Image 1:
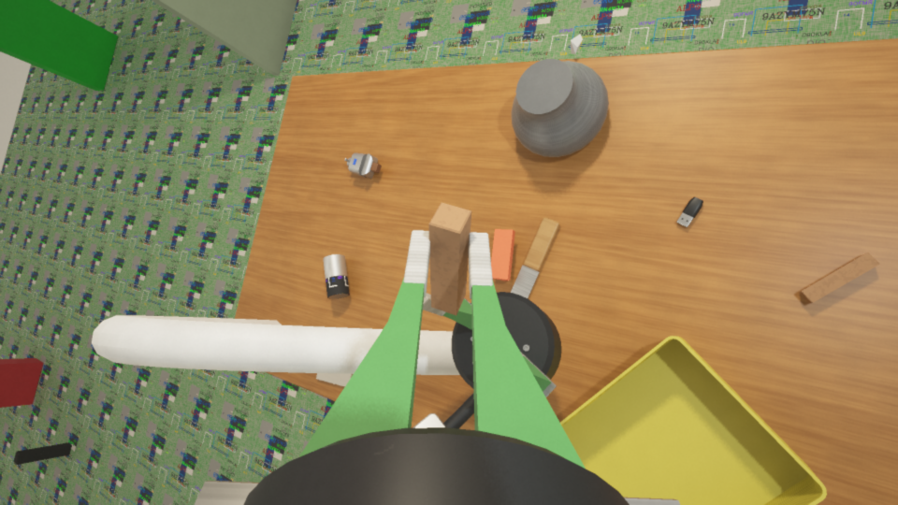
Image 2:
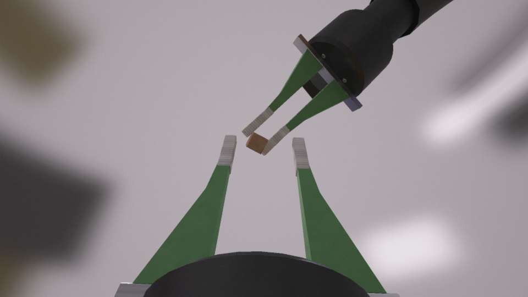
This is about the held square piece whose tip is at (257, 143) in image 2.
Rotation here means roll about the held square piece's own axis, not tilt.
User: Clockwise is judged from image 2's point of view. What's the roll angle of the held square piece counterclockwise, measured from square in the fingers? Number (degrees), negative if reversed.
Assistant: 20
